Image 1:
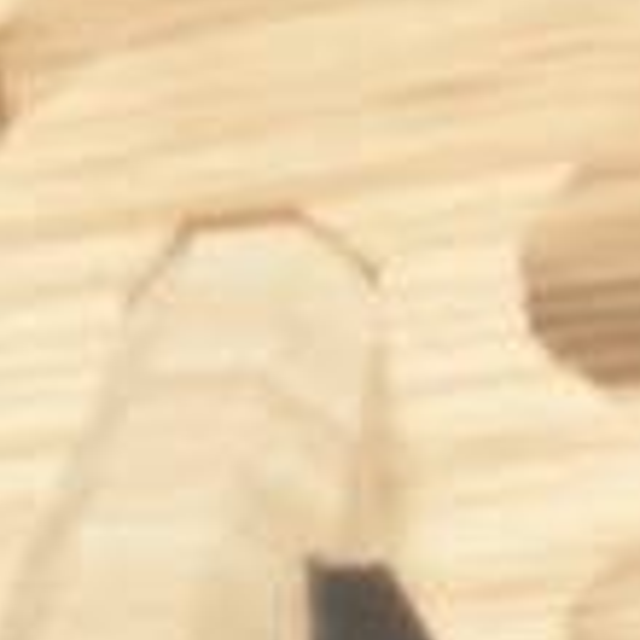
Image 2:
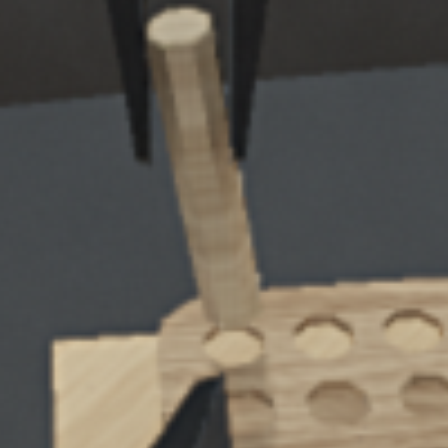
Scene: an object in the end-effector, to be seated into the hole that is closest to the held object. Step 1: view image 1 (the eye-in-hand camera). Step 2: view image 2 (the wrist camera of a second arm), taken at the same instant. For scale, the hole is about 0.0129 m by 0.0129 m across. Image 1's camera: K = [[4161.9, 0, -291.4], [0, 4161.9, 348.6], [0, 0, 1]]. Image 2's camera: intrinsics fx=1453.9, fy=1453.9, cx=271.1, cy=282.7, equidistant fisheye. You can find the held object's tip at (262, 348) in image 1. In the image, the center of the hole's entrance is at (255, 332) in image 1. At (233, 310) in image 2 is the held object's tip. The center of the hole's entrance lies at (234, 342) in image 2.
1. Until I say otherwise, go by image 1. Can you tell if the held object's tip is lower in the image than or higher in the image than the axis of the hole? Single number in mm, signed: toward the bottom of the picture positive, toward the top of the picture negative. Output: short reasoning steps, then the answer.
Tip at (262, 348), hole at (255, 332)
Gap along the axis ≈ 8.5 mm
Pushed straight in, it lands at (252, 306)
Its miss has a component of 25.9 px toward the top of the picture
Scale that way ≈ 19.18 px/mm
Offset = 25.9 / 19.18 = 1.4 mm
Answer: -1.4
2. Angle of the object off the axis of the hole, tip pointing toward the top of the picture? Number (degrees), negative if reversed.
1
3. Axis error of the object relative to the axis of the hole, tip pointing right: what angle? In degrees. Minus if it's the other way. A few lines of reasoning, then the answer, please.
Tip at (262, 348)
30 mm back along its center line: (203, 539)
If it were straight, that would be at (303, 530)
The difference has a component of 99.9 px left
At about 24.14 px/mm, that's 99.9 / 24.14 = 4.1 mm
Its rear end leans asin(4.1 / 30) = 8° that way, so its tip points right
Answer: 8
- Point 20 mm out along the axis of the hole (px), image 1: (280, 440)
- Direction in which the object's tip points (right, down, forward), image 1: [0.21, -0.27, 0.94]
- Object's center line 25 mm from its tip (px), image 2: (216, 223)
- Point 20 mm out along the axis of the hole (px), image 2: (234, 275)
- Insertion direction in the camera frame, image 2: [-0.02, 0.73, 0.68]
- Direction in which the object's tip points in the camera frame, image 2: [0.12, 0.72, 0.69]
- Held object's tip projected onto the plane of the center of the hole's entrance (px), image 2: (233, 338)
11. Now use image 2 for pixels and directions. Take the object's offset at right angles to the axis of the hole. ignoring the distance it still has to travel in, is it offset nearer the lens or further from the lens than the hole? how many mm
further from the lens, 1.4 mm
